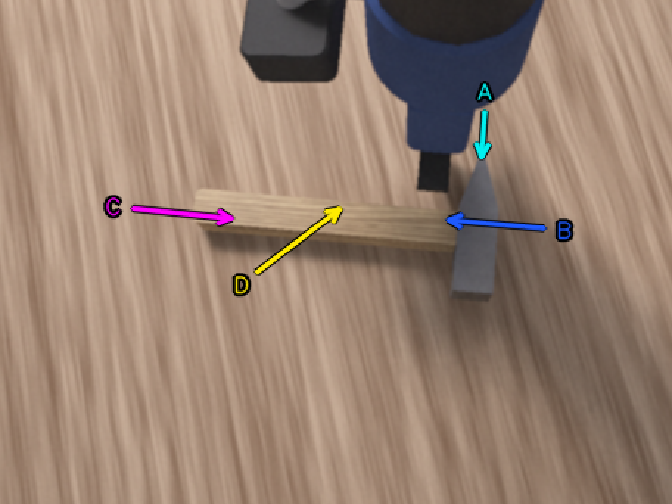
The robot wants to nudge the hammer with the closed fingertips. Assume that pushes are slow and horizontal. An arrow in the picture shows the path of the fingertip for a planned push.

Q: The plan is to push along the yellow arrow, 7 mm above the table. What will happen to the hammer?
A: It slides, and turns clockwise by about 20° (seen from above).

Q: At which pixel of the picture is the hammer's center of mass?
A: (459, 235)

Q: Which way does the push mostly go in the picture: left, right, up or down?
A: right

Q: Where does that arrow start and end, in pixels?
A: From (257, 271) to (339, 209)
